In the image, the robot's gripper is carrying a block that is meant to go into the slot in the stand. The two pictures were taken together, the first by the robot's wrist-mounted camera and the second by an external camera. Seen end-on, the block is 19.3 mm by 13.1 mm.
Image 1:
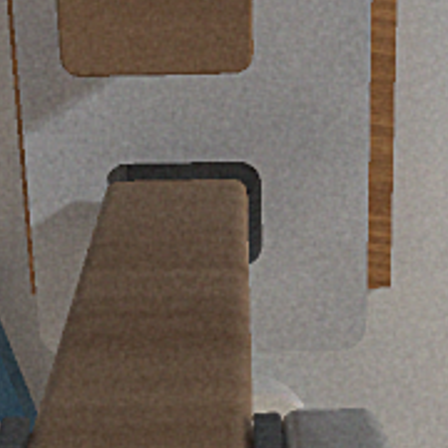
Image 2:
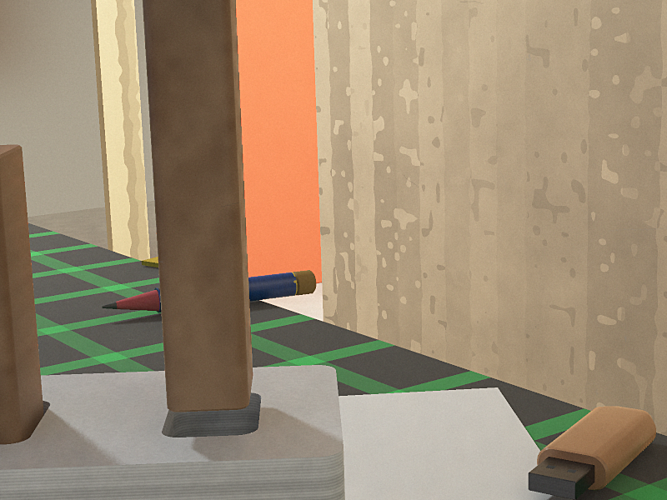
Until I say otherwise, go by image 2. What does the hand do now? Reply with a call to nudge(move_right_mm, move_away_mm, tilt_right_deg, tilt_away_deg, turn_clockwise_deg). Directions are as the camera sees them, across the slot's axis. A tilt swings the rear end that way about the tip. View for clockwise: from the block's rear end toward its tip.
nudge(0.1, 0.8, 0, 0, 0)
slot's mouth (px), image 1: [184, 215]
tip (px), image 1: [177, 225]
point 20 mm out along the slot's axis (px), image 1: [178, 266]
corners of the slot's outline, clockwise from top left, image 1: [103, 164], [261, 160], [262, 266], [110, 269]
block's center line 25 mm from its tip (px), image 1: [168, 293]
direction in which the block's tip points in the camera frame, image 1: [0.01, -0.36, 0.93]
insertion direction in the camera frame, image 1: [0.01, -0.36, 0.93]
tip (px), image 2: [211, 392]
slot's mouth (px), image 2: [213, 413]
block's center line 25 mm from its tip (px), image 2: [203, 244]
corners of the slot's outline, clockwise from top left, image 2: [173, 395], [261, 391], [257, 434], [159, 438]
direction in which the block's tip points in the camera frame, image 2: [0.03, 0.98, 0.20]
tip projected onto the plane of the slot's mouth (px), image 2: [212, 415]
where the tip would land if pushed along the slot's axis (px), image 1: [178, 215]

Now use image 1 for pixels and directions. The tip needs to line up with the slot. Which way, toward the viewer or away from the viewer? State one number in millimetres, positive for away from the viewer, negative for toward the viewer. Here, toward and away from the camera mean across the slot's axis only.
0

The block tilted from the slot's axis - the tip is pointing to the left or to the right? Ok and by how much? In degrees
0.0°
